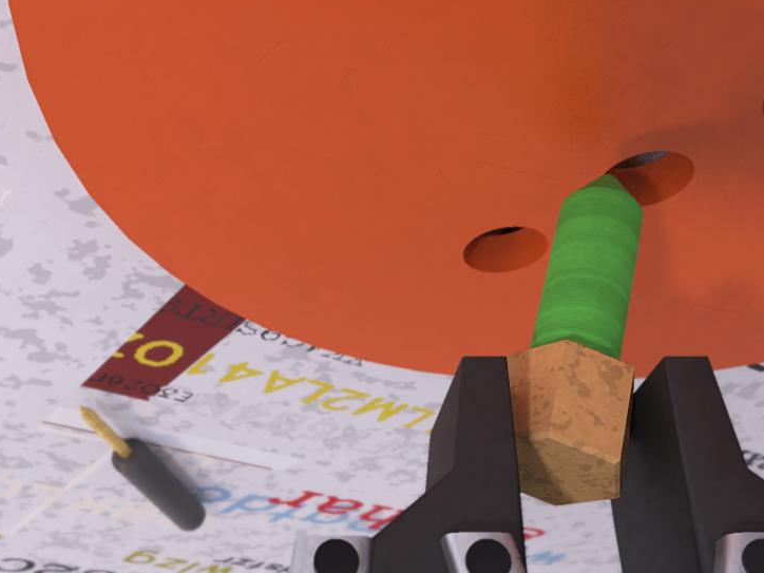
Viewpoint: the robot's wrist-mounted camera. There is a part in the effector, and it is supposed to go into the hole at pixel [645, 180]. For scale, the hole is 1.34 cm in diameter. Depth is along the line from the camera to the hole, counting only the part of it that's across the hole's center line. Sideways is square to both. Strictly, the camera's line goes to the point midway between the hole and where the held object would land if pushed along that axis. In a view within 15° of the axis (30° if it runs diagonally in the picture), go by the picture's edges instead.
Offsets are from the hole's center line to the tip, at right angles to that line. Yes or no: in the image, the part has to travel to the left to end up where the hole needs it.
No
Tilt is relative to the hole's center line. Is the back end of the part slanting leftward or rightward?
It slants leftward.
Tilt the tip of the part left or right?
Left
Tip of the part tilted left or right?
Right
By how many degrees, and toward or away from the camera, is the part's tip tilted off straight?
12 degrees, away from the camera.
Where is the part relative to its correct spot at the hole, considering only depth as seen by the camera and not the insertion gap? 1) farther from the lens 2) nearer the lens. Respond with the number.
2
